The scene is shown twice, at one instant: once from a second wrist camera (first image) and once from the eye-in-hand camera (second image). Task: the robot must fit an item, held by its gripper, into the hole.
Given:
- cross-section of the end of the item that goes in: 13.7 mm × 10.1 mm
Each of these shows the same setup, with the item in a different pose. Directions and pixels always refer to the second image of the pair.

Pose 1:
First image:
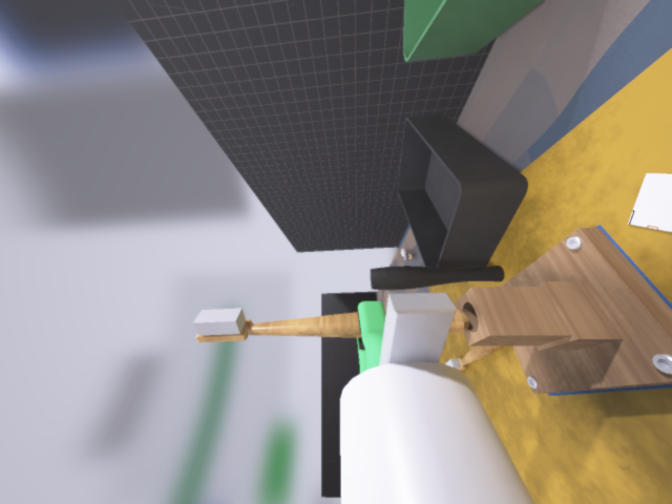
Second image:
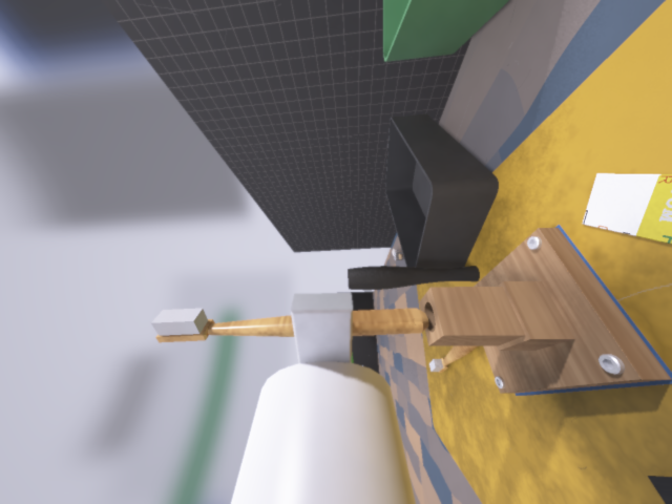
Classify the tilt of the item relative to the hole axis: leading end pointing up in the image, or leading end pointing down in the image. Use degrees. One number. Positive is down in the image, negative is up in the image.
-2
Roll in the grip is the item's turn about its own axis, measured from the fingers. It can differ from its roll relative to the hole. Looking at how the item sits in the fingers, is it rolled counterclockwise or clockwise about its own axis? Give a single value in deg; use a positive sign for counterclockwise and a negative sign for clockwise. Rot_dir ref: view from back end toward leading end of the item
0
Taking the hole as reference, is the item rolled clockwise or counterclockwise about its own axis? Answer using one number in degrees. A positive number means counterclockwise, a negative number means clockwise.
26
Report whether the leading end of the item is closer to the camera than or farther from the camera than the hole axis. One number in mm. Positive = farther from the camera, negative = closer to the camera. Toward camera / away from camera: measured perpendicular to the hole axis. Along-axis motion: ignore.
4.9
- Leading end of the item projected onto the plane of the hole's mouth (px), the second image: (426, 319)

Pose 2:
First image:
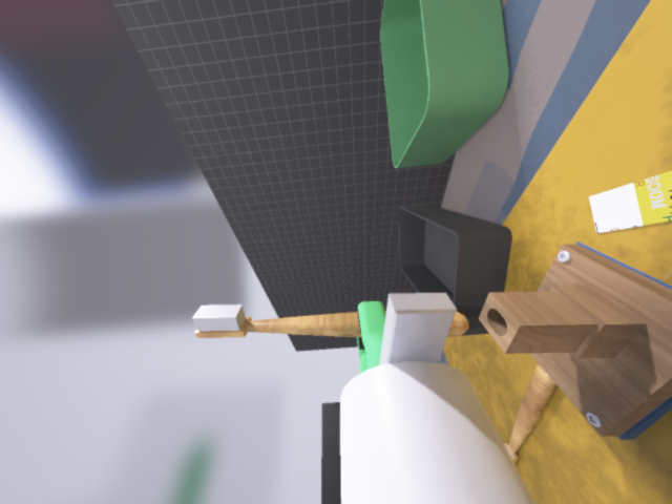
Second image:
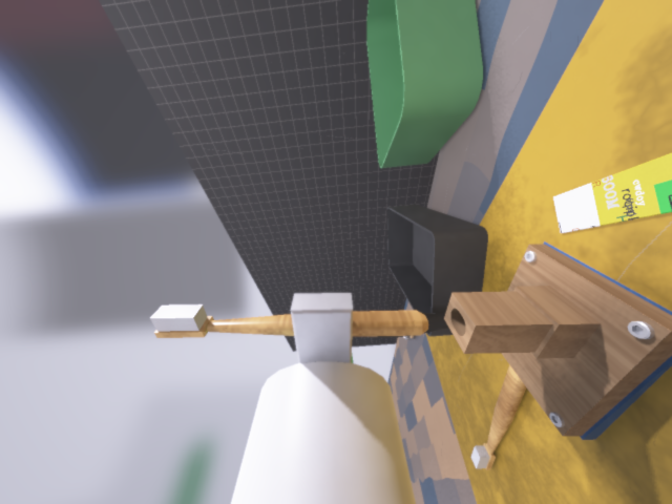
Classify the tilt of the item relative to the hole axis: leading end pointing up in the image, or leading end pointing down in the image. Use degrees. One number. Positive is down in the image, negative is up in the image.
0
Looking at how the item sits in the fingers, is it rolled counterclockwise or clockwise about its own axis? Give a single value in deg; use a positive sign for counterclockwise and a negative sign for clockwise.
0
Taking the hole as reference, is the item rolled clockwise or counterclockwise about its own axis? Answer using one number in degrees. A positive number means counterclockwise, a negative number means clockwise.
0
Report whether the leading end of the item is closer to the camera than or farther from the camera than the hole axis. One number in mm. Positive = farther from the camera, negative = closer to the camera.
0.0
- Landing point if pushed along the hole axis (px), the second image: (457, 321)

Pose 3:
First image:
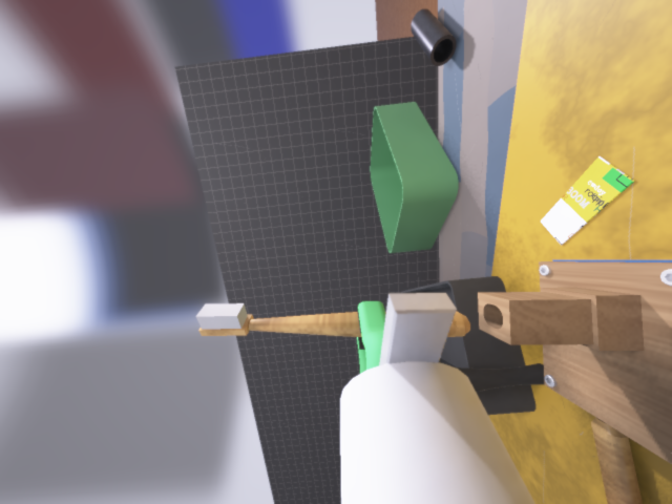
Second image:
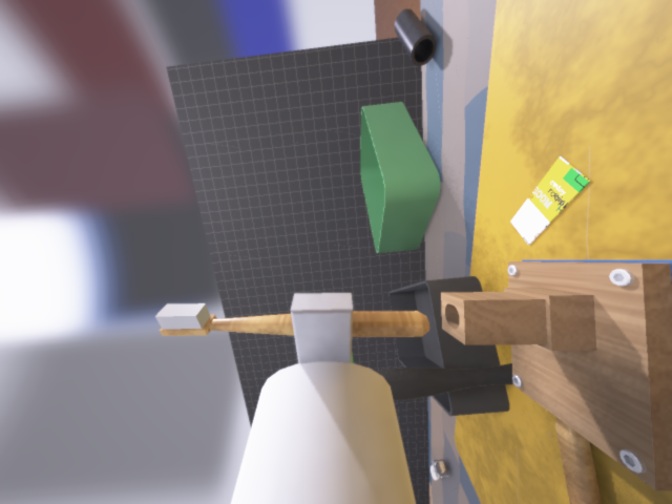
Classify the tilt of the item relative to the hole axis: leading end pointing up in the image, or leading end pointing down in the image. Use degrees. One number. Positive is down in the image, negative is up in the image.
0
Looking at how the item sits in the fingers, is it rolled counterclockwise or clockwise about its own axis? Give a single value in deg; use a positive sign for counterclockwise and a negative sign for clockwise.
0
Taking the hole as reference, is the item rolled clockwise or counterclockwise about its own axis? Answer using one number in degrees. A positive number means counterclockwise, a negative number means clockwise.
-31
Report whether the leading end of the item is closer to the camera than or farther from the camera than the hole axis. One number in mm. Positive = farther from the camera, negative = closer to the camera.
4.5
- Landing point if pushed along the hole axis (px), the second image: (448, 323)

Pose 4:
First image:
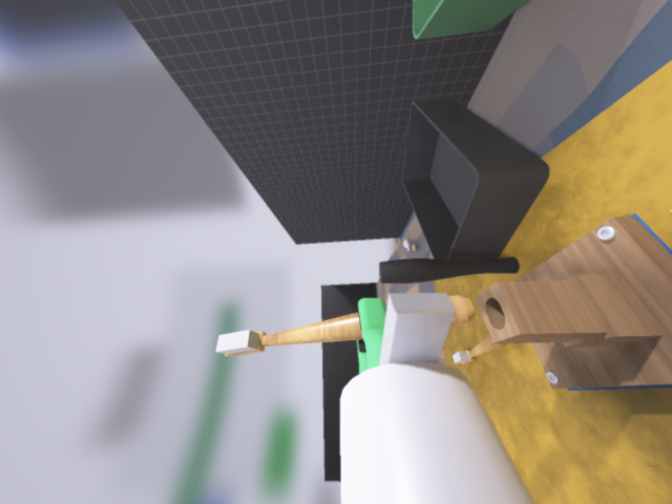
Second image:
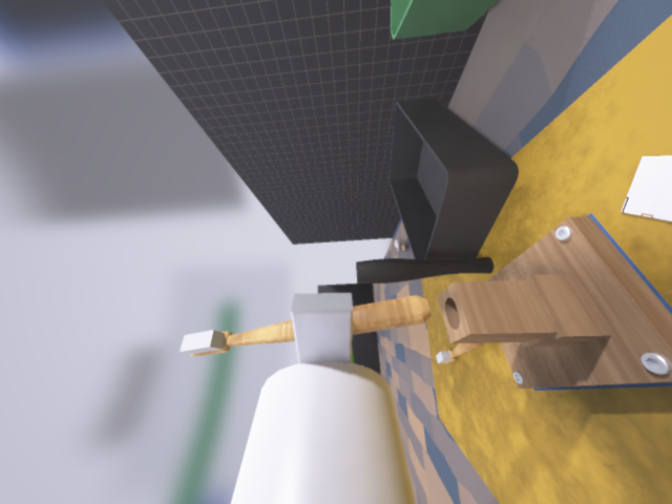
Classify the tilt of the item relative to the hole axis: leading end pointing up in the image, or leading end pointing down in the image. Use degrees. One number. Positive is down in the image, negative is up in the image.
-8
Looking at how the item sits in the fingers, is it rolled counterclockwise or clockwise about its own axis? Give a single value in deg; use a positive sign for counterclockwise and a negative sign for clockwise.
-28
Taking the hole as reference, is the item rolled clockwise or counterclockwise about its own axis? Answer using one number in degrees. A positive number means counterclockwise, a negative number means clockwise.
0
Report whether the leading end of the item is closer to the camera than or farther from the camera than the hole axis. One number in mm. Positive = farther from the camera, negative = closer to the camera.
-1.1
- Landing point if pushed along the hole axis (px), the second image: (452, 307)

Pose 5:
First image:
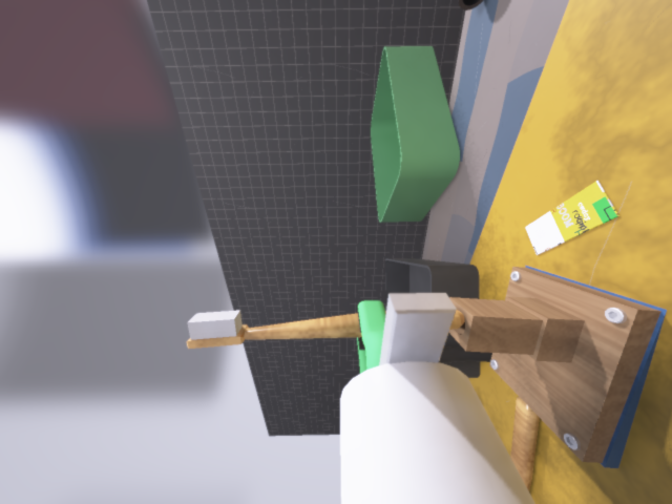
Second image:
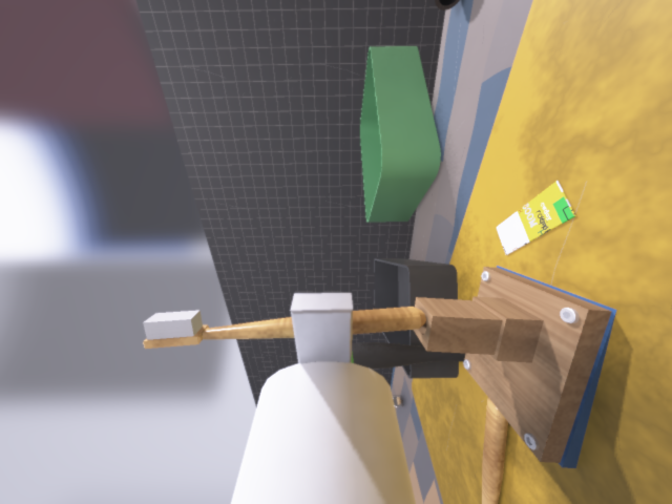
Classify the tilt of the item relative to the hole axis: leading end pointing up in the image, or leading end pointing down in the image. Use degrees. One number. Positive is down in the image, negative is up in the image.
-7
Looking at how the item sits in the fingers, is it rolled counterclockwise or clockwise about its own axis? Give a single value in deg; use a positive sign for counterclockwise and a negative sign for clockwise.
17
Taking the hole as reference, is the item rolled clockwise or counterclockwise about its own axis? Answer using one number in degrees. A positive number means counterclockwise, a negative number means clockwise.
-1
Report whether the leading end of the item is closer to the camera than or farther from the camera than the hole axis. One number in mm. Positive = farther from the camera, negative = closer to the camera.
-4.8
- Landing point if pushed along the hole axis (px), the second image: (424, 316)
